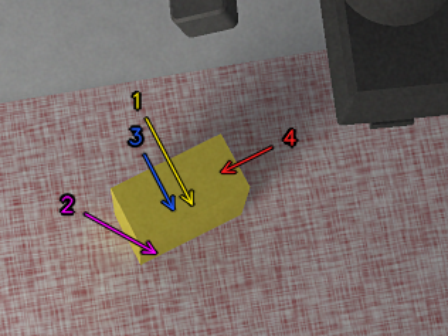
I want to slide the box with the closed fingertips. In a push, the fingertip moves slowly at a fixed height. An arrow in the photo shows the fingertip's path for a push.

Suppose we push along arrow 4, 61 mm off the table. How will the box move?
It slides along with almost no turn.
